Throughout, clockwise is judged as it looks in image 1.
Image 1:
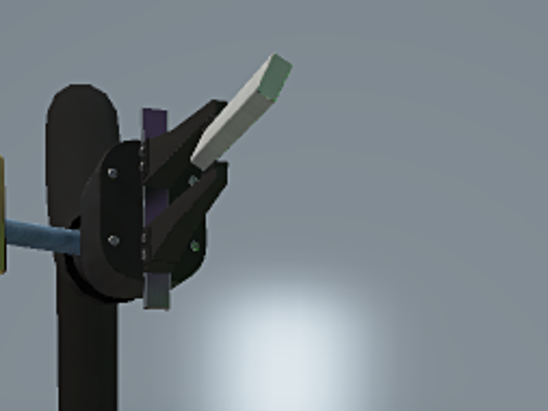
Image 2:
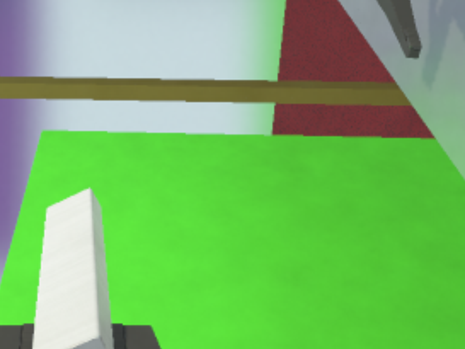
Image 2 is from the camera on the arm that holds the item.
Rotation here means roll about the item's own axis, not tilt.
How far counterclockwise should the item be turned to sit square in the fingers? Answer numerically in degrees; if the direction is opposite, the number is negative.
26
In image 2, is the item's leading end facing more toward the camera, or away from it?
Away
